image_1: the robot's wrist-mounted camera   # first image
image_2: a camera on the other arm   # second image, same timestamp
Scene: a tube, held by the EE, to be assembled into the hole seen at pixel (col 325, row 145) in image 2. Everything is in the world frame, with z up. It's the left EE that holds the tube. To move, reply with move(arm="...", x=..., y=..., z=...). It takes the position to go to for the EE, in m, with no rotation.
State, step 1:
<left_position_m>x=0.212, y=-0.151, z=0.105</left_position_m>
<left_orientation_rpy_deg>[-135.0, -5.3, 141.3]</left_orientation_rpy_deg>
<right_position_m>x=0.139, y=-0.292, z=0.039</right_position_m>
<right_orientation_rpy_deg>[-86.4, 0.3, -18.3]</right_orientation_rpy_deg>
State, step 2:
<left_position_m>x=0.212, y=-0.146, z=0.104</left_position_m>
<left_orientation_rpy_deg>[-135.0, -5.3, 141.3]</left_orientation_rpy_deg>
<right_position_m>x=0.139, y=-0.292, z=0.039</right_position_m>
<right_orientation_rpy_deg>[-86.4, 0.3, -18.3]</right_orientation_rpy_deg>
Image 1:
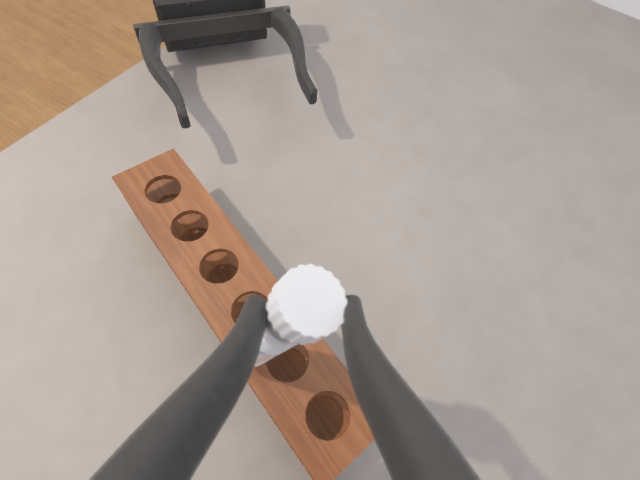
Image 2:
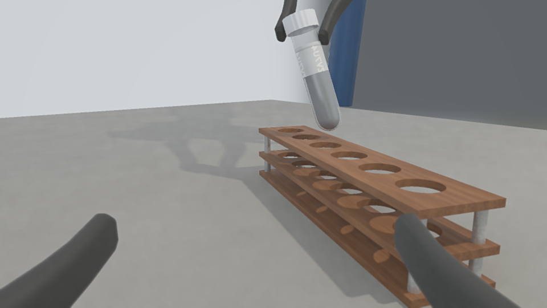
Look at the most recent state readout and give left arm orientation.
[-135.0, -5.3, 141.3]

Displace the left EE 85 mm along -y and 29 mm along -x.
move(arm="left", x=0.183, y=-0.231, z=0.104)
